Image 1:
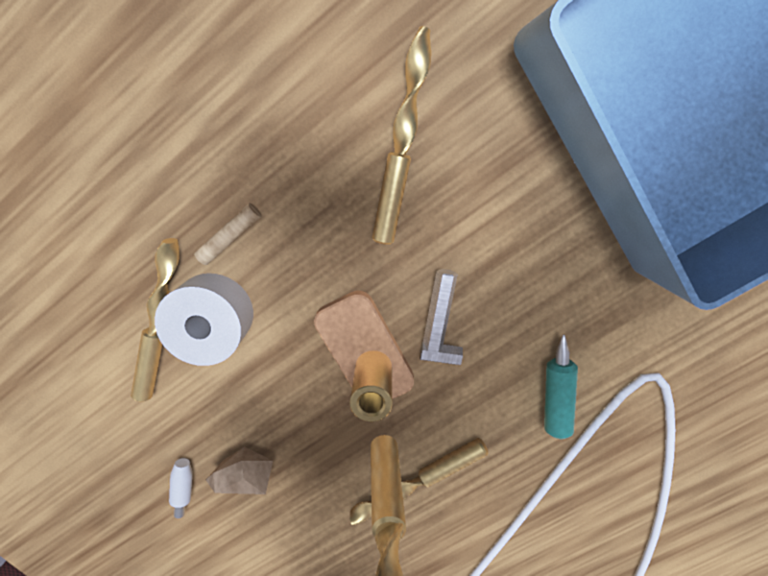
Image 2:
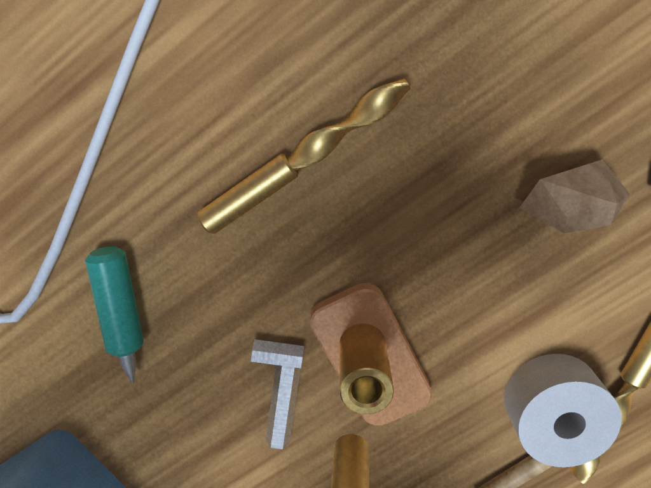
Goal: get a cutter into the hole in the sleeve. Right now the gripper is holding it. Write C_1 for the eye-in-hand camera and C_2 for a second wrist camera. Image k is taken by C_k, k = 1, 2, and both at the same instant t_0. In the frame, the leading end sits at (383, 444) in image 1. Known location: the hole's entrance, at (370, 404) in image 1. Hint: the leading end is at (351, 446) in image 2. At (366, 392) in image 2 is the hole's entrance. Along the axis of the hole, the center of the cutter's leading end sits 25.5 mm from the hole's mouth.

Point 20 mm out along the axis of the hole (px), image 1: (368, 435)
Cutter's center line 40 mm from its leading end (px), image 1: (389, 542)
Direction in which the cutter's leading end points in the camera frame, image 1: [-0.04, -0.33, 0.94]
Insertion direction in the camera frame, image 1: [0.01, -0.33, 0.94]
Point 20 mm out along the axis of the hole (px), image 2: (370, 432)
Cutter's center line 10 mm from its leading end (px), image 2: (350, 471)
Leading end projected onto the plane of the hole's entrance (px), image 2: (349, 393)
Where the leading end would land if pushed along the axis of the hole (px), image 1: (384, 403)
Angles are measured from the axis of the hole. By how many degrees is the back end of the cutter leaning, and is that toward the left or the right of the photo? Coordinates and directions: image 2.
3°, toward the left.
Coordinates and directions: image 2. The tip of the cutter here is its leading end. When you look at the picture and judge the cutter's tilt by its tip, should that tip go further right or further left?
The tip should go further left.
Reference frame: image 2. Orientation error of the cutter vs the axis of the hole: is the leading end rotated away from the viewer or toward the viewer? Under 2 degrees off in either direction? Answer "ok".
ok
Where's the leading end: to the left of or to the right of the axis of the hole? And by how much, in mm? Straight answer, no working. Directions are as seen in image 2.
Left, 5.6 mm
